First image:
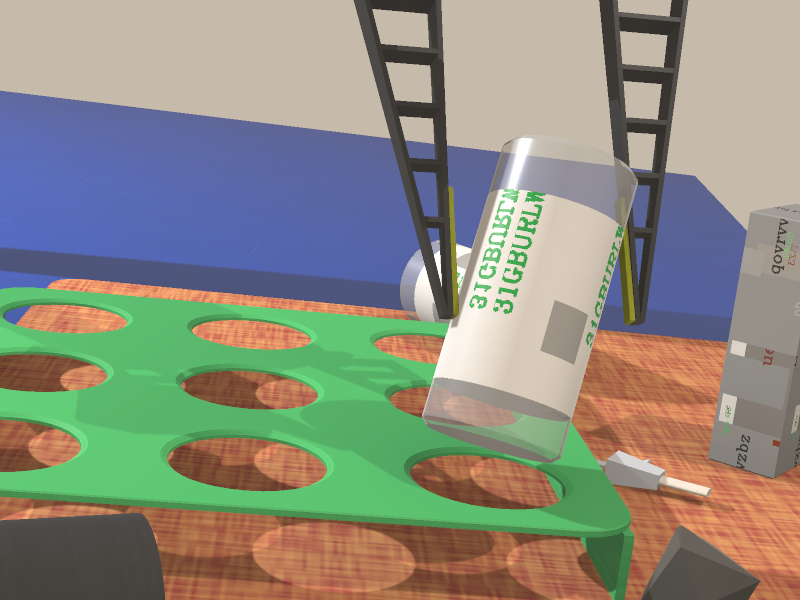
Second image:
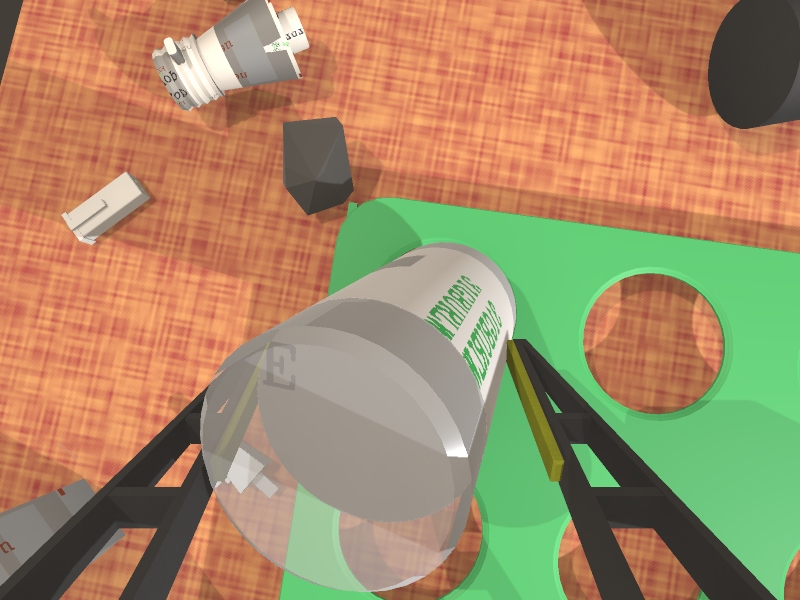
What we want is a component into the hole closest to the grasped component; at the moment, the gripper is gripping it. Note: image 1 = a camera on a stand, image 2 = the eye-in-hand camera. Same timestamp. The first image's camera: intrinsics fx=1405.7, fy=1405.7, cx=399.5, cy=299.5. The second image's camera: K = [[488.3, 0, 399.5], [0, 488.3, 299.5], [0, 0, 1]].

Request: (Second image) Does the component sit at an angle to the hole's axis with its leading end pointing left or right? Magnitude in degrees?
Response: right, 15.8°
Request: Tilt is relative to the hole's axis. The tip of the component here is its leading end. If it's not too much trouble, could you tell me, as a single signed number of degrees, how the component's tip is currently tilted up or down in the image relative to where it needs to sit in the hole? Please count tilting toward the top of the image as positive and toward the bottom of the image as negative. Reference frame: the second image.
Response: +18.8°
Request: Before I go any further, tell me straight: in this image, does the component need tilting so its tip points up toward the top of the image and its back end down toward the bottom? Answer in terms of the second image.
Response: No
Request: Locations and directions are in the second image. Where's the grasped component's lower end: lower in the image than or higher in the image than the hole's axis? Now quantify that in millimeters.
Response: 0.0 mm
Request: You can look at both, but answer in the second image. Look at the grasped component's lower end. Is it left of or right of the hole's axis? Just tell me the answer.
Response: right
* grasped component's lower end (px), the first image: (489, 443)
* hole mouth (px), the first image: (488, 476)
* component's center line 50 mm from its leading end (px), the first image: (534, 288)
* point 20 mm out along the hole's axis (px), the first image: (496, 414)
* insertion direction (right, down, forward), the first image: [-0.11, 0.97, 0.23]
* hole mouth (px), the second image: (440, 311)
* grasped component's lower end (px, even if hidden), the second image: (446, 309)
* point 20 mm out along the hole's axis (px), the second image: (445, 307)
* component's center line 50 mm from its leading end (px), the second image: (402, 366)
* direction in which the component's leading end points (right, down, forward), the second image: [0.29, -0.24, 0.93]
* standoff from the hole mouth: 10.6 mm
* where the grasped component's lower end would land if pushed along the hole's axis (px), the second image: (444, 311)
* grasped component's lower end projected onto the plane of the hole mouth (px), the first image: (484, 476)
